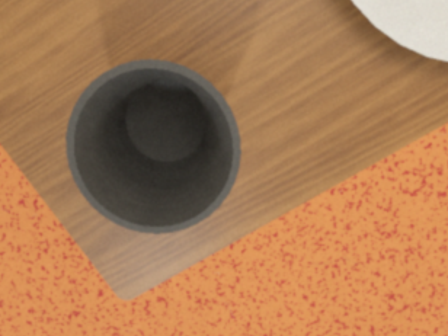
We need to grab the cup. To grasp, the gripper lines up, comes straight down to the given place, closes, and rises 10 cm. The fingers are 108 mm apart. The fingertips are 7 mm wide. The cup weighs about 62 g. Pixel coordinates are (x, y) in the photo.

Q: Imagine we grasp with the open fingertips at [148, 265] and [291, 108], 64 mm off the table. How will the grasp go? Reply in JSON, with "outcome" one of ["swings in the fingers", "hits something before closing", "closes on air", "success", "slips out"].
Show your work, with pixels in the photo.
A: Way in: clear.
The fingers overlap it by 22 mm from their tips.
They meet a corner or a slope.
That's too steep for friction to hold.
Answer: {"outcome": "slips out"}
